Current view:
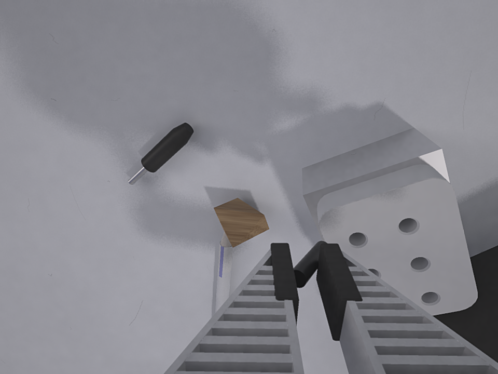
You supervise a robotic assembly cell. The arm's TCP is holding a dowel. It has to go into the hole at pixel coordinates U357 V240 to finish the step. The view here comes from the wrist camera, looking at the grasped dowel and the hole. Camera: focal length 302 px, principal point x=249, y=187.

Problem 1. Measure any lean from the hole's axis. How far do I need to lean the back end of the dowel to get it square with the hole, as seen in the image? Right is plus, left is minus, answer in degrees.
17.0°

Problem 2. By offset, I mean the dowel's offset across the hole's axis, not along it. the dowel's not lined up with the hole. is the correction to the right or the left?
to the right

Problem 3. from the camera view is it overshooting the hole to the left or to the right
to the left

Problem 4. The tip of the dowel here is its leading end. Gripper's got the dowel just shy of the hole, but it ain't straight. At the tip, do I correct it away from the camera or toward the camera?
Toward

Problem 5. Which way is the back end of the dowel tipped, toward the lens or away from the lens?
Toward the lens
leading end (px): x=322, y=248
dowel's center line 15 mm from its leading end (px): x=310, y=262
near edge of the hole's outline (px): x=356, y=233
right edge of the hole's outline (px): x=366, y=238
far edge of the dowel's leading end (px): x=323, y=255
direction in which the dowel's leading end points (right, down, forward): [0.50, -0.17, 0.85]
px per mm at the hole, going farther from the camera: 2.0
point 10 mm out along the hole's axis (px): x=362, y=255
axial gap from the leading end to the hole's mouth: 5.1 mm
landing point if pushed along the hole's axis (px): x=321, y=240
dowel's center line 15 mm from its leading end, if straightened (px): x=325, y=273
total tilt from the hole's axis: 25.3 degrees
